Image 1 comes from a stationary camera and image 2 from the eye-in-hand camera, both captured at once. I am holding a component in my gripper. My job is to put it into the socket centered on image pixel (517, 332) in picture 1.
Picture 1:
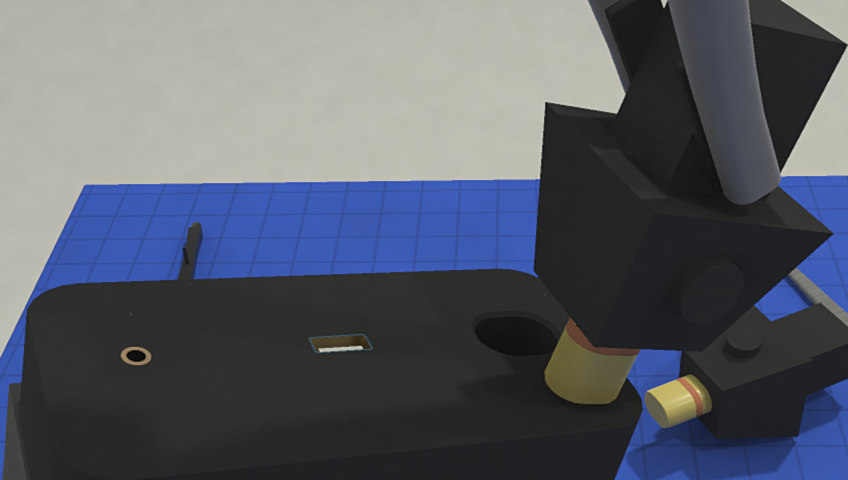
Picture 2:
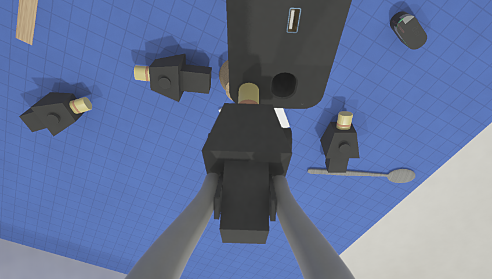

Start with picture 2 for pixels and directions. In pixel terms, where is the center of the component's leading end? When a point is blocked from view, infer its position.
(248, 92)
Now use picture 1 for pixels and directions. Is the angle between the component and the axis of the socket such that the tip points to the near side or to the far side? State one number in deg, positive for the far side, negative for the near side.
-4
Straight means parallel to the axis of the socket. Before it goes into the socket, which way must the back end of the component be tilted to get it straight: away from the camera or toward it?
The back end must be tilted 4° toward the camera.
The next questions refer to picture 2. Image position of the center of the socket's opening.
(283, 86)
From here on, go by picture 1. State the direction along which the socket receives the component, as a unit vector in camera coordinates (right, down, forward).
[-0.22, 0.84, 0.50]
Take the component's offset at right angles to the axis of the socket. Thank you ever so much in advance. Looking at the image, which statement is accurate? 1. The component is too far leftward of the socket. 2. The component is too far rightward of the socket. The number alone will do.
2
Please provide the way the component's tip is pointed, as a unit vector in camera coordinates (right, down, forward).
[-0.32, 0.84, 0.44]
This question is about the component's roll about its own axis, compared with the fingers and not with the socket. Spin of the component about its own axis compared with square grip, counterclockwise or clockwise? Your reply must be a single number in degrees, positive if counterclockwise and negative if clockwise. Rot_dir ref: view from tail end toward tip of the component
0
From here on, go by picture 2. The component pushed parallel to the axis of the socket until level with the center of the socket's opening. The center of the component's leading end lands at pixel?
(248, 90)
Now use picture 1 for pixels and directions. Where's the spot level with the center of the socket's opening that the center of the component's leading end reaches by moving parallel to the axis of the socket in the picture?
(578, 390)
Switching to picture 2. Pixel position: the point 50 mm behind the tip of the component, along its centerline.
(246, 165)
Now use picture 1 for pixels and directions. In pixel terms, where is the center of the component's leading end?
(579, 386)
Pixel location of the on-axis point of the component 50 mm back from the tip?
(678, 183)
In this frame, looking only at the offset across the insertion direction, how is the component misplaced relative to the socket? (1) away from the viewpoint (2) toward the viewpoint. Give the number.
2
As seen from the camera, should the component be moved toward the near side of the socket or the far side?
far
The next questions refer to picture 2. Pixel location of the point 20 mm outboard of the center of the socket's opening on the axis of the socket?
(285, 110)
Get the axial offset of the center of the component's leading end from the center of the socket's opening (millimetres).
1.1 mm
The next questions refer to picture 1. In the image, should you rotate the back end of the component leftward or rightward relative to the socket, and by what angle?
Leftward, 5°
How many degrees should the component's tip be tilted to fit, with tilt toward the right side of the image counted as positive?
5°
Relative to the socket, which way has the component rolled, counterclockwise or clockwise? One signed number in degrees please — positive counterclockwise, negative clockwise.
0
